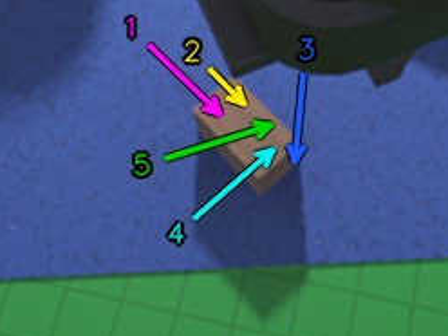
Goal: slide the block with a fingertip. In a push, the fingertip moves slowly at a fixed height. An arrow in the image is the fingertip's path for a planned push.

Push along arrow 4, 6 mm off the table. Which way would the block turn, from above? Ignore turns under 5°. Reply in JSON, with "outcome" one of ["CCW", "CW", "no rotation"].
{"outcome": "CCW"}
